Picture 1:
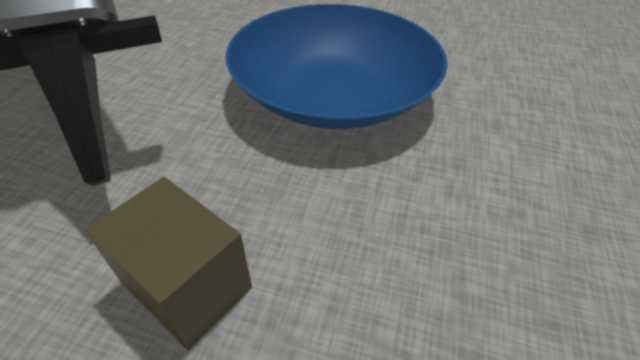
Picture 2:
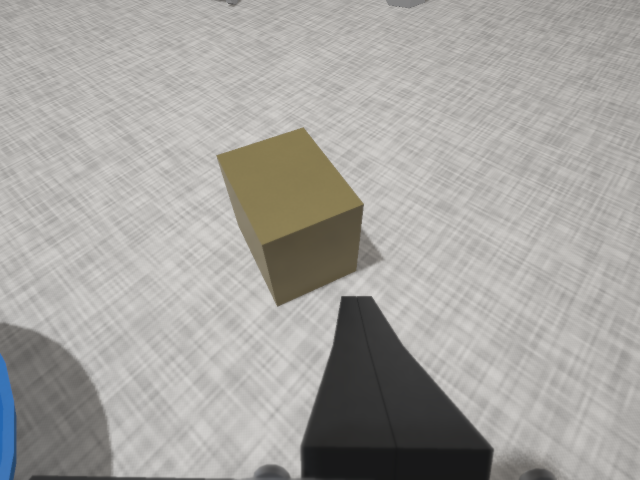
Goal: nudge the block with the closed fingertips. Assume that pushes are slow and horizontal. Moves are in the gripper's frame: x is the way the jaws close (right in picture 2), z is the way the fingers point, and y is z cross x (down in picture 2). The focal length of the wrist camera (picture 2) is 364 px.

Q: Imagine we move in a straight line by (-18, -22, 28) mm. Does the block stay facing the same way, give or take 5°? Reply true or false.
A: true

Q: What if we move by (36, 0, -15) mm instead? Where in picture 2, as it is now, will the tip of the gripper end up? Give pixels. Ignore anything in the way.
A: (475, 334)

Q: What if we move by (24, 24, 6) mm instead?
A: (414, 359)

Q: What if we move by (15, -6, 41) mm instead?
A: (383, 257)

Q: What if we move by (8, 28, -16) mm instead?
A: (382, 412)

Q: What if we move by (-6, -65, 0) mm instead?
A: (339, 117)

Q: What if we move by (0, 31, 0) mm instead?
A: (354, 385)

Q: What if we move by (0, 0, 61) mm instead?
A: (347, 257)
